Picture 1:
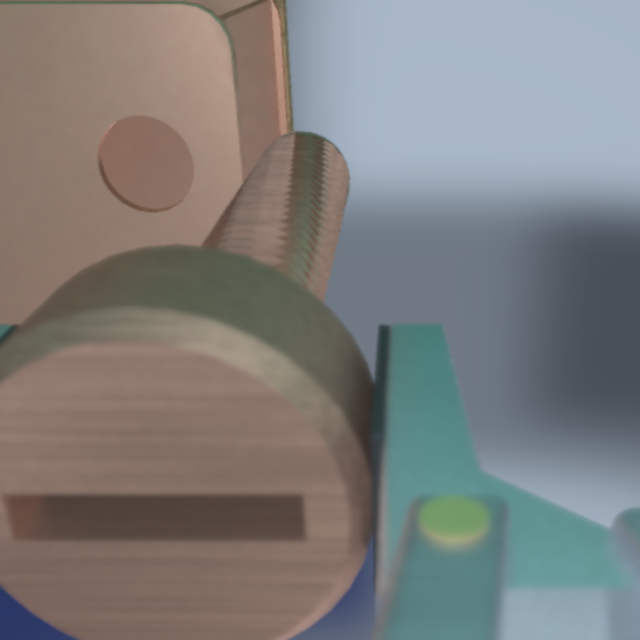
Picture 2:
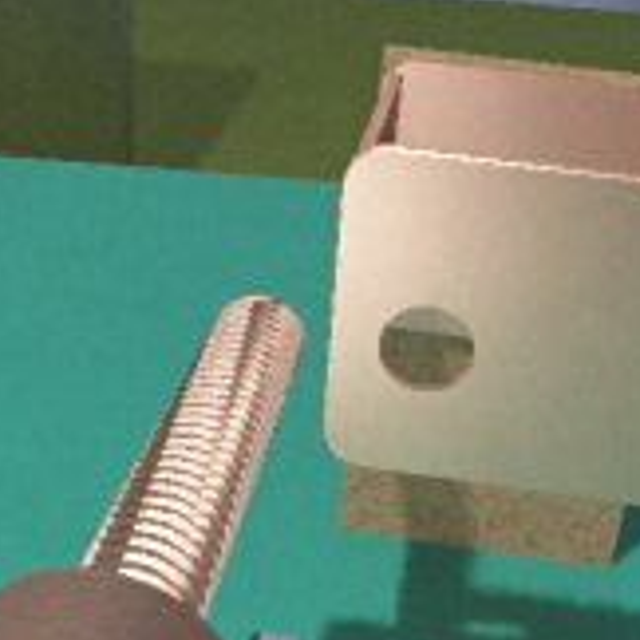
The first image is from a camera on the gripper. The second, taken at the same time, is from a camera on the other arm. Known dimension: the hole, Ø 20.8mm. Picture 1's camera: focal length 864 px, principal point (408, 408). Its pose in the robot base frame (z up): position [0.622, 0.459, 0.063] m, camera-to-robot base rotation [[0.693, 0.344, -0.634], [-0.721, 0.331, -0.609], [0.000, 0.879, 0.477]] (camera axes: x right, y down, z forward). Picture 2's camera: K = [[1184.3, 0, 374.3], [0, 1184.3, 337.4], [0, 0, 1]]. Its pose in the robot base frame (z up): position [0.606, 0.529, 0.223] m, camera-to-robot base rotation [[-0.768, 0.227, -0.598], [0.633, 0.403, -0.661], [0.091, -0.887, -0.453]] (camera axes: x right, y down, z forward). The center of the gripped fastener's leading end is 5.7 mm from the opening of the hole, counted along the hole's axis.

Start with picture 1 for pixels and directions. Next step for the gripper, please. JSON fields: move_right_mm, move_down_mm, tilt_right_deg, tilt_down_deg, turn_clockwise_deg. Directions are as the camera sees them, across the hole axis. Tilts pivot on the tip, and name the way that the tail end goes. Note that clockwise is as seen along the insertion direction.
{"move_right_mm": -35.1, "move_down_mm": -1.3, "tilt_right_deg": 0, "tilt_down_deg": 0, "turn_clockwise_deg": 0}
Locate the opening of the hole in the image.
(145, 165)
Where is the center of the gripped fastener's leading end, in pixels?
(304, 177)
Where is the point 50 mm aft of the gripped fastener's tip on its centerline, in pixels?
(272, 252)
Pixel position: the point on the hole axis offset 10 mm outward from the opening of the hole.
(133, 176)
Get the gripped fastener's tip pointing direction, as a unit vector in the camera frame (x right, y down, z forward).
[0.00, -0.48, 0.88]
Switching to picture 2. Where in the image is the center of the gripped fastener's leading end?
(260, 334)
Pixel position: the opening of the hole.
(426, 349)
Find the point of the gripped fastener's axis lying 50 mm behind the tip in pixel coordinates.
(203, 460)
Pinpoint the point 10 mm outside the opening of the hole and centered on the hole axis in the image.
(422, 371)
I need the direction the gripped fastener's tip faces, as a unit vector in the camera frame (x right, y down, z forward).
[0.11, -0.44, 0.89]
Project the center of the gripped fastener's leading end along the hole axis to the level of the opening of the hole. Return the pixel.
(266, 322)
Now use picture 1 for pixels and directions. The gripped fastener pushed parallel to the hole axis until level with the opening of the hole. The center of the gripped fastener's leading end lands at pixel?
(307, 171)
